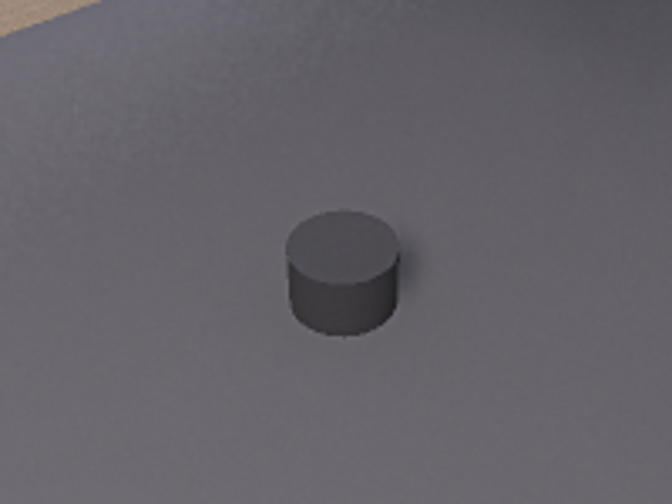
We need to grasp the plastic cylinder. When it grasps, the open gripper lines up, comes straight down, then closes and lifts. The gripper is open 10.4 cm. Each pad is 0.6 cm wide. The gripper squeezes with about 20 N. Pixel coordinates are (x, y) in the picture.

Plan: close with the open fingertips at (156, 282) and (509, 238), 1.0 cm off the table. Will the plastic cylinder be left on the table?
No.
